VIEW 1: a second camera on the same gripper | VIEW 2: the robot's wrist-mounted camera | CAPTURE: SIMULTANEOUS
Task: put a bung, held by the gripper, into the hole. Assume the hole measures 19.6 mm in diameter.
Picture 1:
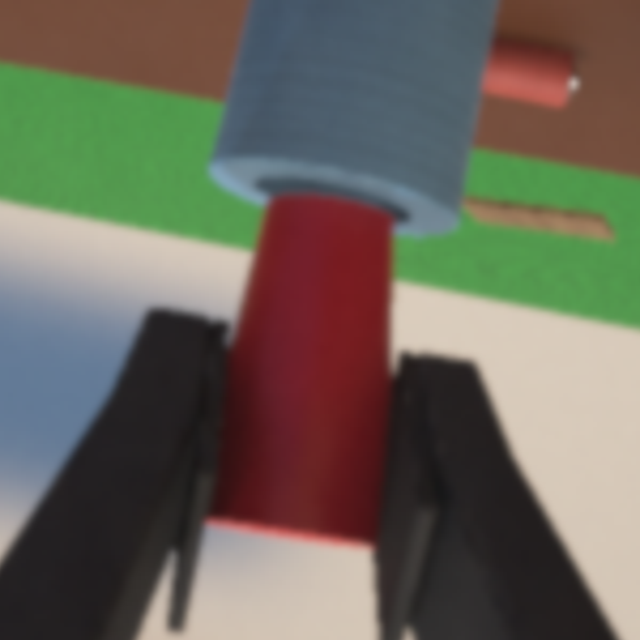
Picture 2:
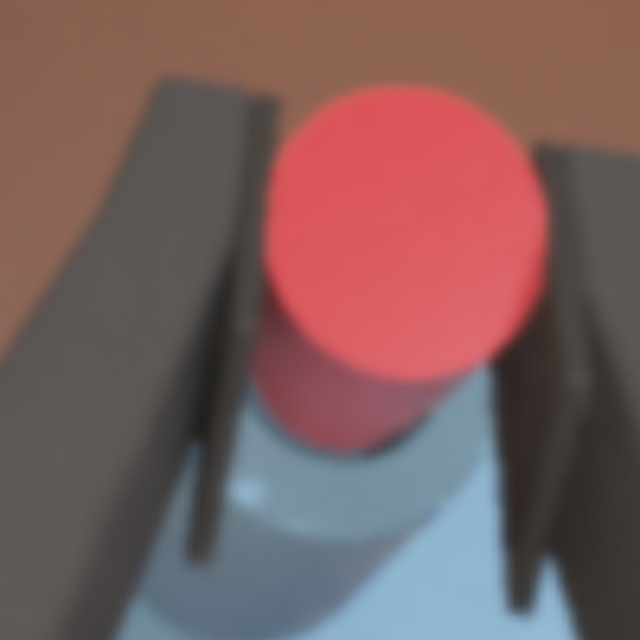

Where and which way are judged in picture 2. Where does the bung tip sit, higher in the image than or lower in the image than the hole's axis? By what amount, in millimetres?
1.3 mm lower
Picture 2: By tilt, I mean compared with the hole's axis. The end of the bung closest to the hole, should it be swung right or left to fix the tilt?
It should be swung left.
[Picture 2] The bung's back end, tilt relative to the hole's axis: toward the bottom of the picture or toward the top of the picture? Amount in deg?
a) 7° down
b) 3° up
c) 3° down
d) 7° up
c
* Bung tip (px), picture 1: [330, 213]
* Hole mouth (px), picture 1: [331, 201]
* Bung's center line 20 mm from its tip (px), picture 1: [306, 385]
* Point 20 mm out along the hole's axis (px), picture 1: [296, 369]
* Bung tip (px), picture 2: [342, 351]
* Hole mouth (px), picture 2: [340, 341]
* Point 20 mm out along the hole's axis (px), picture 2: [390, 265]
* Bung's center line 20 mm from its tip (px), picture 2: [375, 287]
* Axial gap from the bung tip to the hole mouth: 1.8 mm
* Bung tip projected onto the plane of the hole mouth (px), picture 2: [338, 357]
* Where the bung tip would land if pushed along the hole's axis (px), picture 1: [333, 199]
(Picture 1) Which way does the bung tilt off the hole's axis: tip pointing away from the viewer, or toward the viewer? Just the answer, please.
Away
